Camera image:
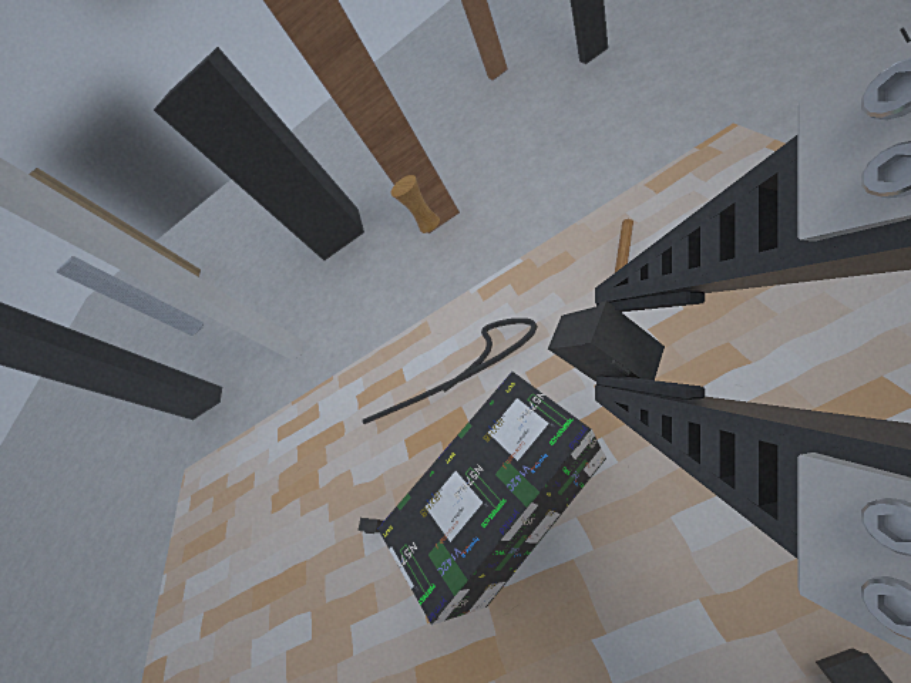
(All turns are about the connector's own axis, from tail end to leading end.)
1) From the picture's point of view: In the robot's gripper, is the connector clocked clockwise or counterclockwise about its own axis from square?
Clockwise

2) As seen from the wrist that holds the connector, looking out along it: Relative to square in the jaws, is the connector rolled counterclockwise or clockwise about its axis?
Clockwise
